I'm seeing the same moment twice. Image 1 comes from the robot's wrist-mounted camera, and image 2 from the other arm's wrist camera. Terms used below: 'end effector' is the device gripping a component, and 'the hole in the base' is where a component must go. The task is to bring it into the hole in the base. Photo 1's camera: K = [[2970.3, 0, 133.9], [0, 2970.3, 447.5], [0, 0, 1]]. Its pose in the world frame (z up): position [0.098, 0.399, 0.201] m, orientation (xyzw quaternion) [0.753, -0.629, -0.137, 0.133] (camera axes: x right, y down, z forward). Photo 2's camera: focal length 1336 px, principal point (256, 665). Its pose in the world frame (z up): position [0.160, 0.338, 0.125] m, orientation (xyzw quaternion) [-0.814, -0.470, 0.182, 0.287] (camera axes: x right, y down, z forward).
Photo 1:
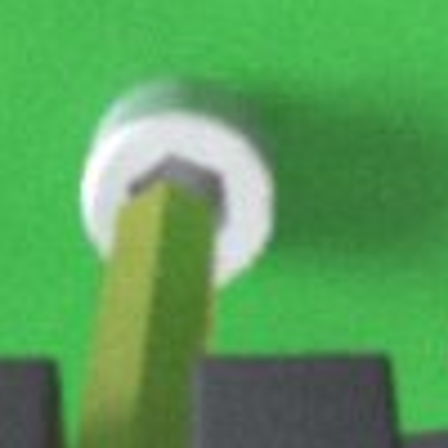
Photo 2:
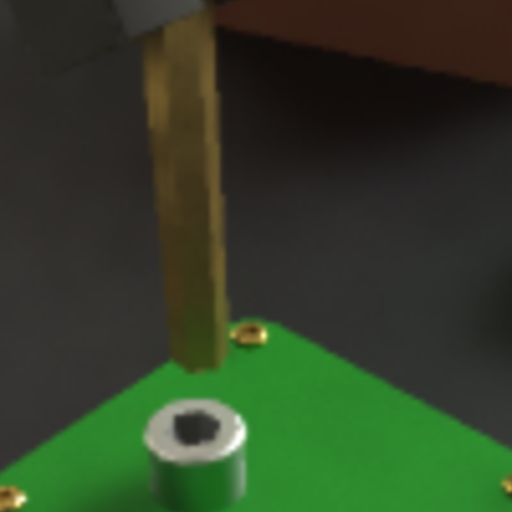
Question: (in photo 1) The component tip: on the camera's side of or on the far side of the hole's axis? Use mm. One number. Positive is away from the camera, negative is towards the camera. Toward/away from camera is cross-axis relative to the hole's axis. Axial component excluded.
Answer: -2
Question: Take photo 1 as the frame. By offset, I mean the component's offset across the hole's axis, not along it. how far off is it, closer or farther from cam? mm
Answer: closer, 2 mm
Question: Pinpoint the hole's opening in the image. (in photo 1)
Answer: (178, 205)
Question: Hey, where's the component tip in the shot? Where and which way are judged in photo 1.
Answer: (168, 231)
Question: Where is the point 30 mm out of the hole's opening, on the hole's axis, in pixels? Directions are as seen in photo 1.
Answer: (164, 363)
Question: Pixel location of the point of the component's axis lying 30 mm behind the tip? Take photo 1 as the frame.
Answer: (145, 412)
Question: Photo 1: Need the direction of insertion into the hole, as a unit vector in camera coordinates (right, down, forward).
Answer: [0.04, -0.37, 0.93]
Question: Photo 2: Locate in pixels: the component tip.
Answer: (200, 359)
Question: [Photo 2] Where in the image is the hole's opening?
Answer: (194, 428)
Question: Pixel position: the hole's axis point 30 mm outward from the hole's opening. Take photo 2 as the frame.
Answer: (177, 216)
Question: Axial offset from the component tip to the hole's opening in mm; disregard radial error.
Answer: 12 mm
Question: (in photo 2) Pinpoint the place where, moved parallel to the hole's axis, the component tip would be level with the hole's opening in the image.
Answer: (205, 434)
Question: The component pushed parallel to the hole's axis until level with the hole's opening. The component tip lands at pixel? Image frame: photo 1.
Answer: (173, 176)
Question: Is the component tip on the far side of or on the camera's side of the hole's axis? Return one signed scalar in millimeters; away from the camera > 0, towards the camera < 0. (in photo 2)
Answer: -1
